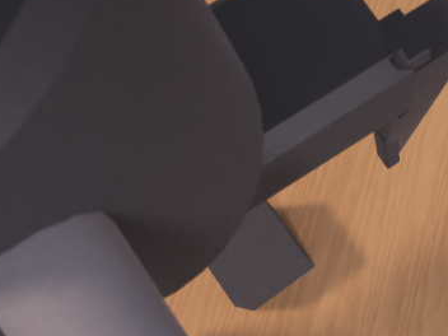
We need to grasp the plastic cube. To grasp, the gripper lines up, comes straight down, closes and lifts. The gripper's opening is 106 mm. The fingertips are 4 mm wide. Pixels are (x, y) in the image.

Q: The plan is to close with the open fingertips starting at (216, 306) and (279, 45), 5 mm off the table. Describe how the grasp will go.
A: A finger catches its edge, and pushes it aside.
